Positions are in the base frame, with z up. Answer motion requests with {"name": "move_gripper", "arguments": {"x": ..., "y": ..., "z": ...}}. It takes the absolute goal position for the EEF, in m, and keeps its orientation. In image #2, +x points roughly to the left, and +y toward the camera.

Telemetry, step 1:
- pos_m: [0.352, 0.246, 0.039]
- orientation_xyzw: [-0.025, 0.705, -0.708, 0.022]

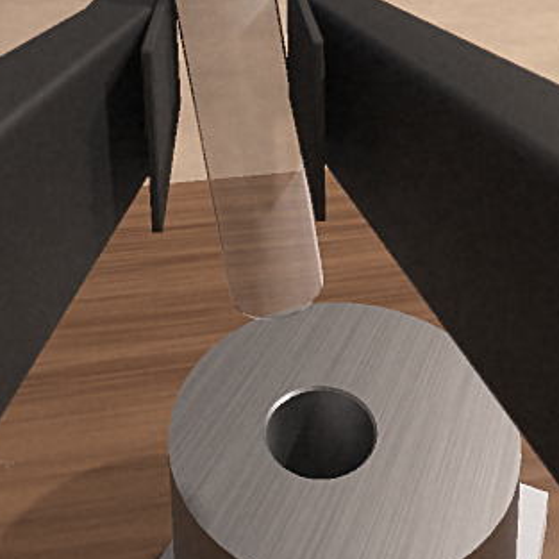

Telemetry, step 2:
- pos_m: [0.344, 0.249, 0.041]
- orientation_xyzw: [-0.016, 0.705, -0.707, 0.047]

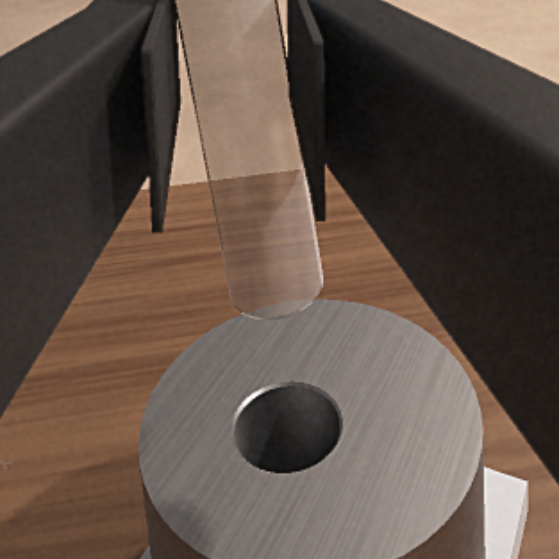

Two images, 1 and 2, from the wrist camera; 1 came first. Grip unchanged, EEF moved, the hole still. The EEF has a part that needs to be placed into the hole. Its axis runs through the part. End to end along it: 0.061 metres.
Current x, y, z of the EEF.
[0.344, 0.249, 0.041]
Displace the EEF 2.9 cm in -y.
{"name": "move_gripper", "arguments": {"x": 0.344, "y": 0.220, "z": 0.041}}
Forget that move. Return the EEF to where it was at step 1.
{"name": "move_gripper", "arguments": {"x": 0.352, "y": 0.246, "z": 0.039}}
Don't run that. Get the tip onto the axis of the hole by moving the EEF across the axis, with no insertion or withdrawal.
{"name": "move_gripper", "arguments": {"x": 0.344, "y": 0.244, "z": 0.041}}
